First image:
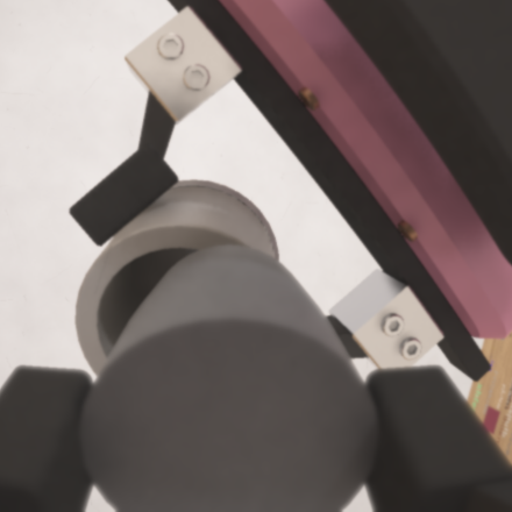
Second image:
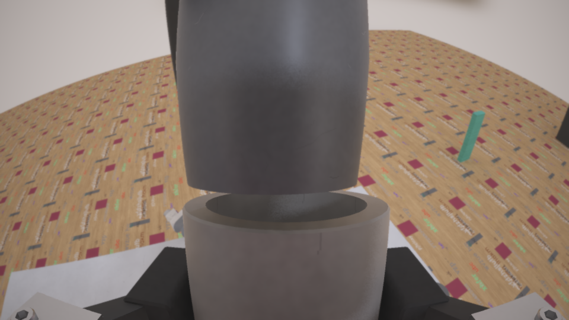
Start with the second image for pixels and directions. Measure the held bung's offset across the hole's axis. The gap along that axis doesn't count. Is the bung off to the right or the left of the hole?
It's off to the left.

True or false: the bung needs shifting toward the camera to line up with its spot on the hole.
False

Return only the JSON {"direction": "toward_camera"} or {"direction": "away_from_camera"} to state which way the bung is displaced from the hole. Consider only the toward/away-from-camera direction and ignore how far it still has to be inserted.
{"direction": "toward_camera"}

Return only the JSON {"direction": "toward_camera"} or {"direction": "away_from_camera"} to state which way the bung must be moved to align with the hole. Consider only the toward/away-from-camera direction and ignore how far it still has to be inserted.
{"direction": "away_from_camera"}
